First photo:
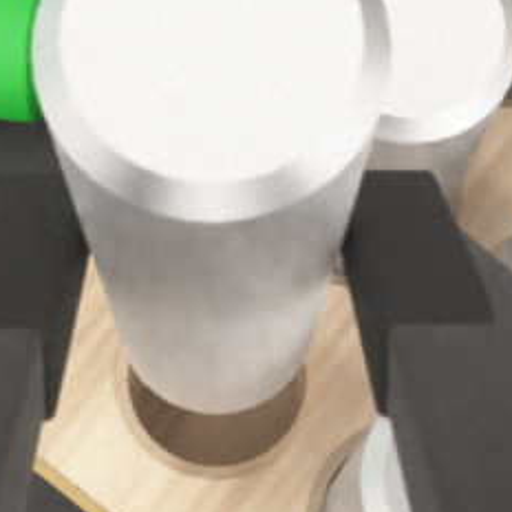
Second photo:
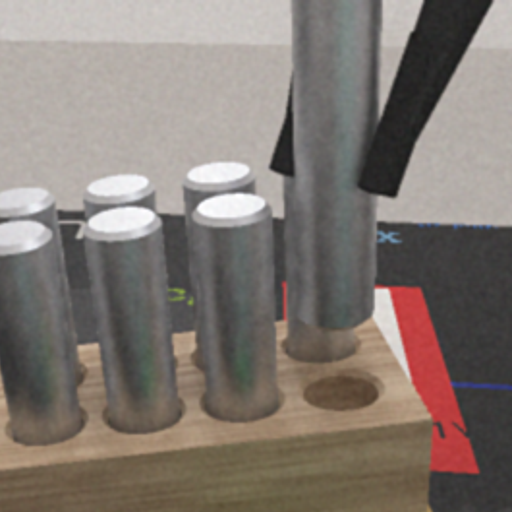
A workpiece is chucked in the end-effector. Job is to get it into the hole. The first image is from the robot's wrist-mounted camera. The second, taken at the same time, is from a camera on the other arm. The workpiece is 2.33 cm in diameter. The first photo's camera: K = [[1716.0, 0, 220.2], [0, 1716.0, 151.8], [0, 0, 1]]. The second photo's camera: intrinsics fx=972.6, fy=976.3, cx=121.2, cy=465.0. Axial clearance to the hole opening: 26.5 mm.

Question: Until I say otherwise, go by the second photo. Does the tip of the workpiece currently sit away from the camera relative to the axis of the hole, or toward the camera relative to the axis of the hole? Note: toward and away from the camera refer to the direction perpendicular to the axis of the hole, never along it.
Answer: Toward
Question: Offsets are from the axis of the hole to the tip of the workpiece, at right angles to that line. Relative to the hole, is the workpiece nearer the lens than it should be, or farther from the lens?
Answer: Nearer
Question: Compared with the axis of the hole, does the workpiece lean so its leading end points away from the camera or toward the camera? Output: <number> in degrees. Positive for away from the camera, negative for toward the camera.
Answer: 0
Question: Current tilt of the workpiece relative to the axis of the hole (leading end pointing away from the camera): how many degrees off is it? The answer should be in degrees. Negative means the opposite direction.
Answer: 0
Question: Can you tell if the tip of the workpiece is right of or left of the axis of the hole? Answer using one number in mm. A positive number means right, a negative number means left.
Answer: -2
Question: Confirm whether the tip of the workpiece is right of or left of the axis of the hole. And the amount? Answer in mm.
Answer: Left, 2 mm
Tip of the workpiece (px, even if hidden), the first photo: (216,318)
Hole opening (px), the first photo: (217,374)
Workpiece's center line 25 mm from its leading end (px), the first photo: (215,275)
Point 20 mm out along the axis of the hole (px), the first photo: (216,349)
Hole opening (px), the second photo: (340,388)
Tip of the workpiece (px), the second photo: (335,317)
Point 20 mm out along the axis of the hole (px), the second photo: (341,332)
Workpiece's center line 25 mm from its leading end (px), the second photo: (335,239)
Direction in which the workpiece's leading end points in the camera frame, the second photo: [0.12, 0.83, 0.55]
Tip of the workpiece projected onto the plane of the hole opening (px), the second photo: (335,391)
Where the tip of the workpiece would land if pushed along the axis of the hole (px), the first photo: (217,353)
